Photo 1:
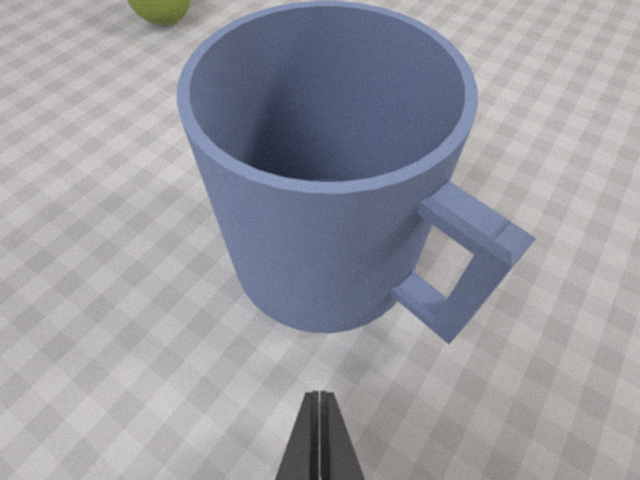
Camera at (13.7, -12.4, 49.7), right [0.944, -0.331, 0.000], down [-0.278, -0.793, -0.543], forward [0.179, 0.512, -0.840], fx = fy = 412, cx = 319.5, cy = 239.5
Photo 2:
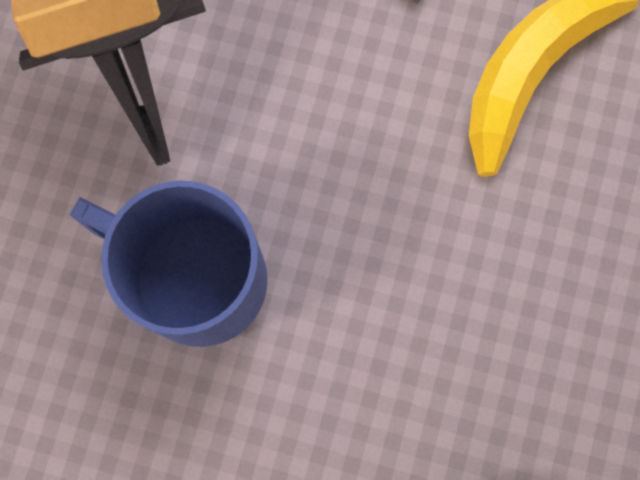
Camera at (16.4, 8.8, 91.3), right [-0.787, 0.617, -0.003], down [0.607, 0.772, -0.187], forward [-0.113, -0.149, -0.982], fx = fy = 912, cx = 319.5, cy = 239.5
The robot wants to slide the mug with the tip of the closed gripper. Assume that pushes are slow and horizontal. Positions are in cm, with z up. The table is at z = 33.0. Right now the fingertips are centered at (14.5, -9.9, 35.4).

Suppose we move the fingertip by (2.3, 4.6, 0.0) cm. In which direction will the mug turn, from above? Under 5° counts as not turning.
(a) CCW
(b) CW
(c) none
c

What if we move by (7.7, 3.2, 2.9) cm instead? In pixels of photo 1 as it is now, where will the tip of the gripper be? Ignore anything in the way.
(504, 219)

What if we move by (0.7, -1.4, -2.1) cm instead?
(350, 454)
